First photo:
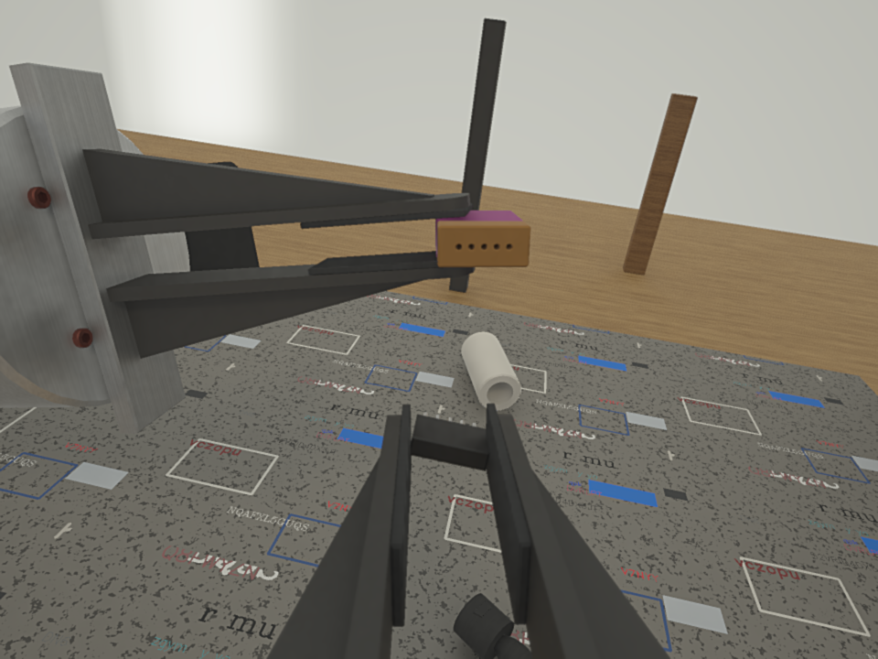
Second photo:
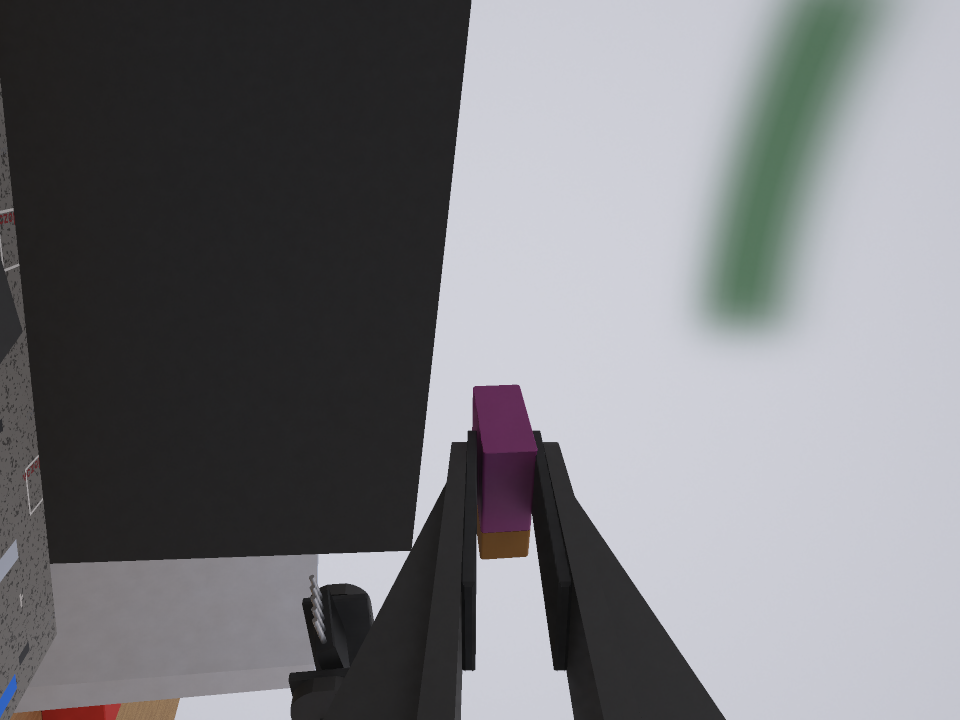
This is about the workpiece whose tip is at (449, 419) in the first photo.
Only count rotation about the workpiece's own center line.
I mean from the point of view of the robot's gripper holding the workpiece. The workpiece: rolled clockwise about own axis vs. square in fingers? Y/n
yes
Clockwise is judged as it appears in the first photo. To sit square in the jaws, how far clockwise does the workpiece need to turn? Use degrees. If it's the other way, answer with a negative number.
-12.1
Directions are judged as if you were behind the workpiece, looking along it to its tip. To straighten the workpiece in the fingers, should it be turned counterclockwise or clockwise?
counterclockwise
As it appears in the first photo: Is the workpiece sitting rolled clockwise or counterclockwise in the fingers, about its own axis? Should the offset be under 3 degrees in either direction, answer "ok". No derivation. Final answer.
clockwise
